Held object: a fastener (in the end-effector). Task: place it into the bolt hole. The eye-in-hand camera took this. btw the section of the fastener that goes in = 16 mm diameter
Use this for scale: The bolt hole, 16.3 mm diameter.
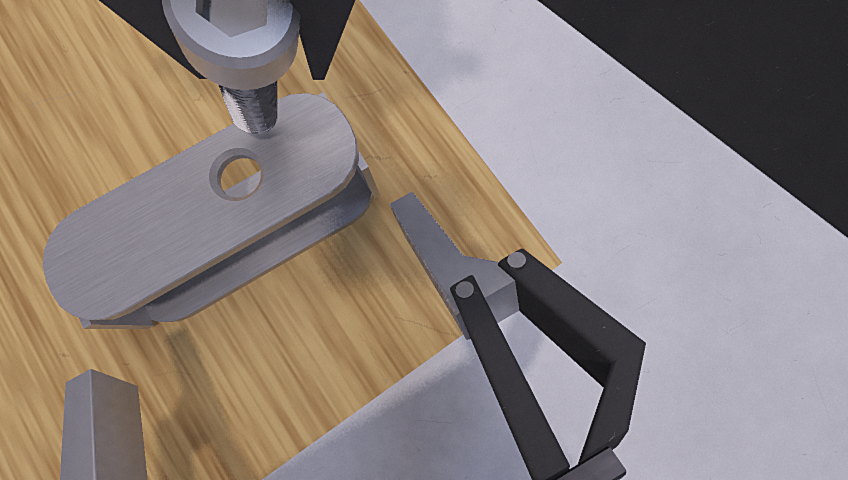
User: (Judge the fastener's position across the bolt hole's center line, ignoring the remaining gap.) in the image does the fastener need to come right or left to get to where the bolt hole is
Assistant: left
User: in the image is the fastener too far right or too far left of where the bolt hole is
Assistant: too far right
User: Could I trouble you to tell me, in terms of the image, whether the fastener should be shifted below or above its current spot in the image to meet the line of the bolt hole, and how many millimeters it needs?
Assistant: Below, 17.9 mm
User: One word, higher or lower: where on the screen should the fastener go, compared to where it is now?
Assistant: lower
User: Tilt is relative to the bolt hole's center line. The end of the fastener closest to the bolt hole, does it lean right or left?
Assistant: It leans left.
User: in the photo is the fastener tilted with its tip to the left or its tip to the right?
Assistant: left
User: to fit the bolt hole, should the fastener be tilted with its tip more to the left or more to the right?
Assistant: right
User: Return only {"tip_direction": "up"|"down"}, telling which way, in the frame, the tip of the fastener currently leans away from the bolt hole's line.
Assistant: {"tip_direction": "up"}
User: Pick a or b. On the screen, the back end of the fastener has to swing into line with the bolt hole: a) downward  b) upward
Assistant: b
